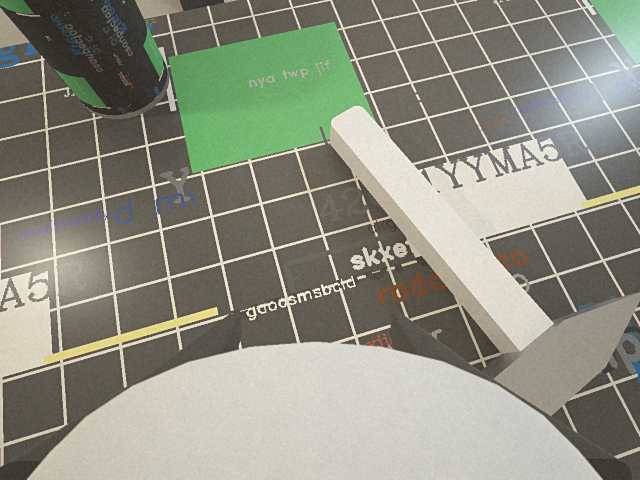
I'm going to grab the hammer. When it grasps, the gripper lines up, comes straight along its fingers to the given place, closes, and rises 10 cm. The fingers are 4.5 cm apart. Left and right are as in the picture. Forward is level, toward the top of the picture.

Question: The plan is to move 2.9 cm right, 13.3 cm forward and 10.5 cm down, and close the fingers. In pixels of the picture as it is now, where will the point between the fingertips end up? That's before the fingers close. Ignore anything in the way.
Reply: (359, 146)

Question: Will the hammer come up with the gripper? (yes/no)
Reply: no
